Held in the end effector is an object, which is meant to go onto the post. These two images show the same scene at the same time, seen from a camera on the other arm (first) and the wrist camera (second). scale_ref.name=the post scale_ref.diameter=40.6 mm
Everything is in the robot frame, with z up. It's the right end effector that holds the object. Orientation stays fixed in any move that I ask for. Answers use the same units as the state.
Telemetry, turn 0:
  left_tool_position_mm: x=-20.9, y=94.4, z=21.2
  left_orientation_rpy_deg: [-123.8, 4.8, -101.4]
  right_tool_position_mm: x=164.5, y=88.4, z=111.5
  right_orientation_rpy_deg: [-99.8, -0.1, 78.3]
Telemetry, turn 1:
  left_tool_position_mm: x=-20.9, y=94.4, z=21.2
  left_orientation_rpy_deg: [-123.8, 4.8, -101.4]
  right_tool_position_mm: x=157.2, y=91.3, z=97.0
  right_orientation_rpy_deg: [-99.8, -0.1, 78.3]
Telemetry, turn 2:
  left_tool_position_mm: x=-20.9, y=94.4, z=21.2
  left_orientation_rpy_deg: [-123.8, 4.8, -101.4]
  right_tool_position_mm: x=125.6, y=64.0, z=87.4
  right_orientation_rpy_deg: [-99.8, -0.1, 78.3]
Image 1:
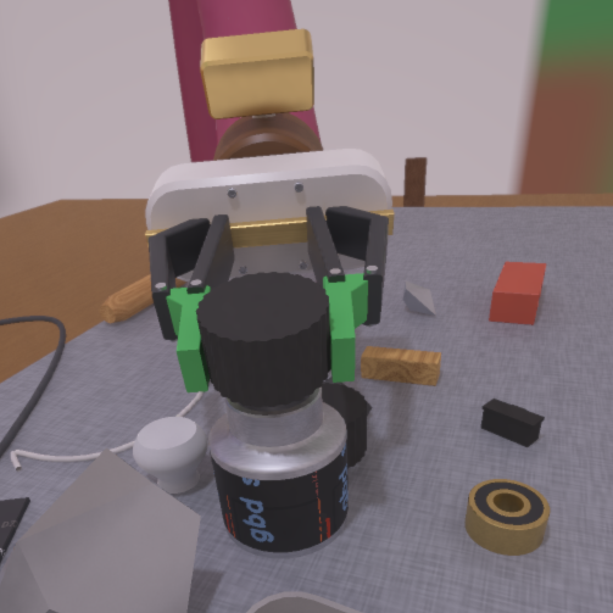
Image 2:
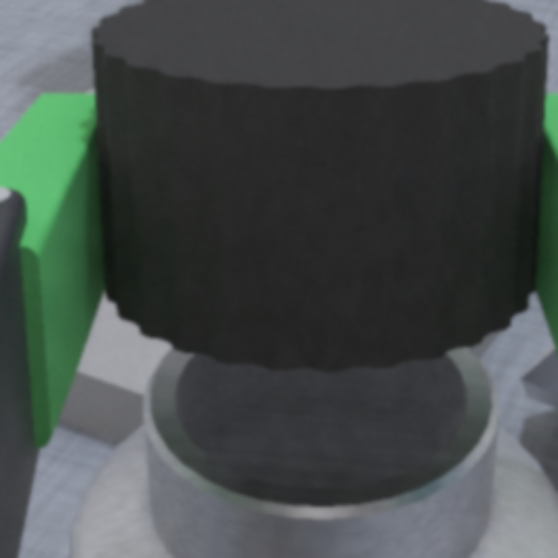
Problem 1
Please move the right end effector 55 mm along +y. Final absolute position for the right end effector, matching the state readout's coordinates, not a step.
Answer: x=125.6, y=119.0, z=87.4
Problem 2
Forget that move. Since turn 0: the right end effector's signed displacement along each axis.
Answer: x=-38.9, y=-24.4, z=-24.1
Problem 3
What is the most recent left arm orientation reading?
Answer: [-123.8, 4.8, -101.4]
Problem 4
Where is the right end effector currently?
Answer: x=125.6, y=64.0, z=87.4
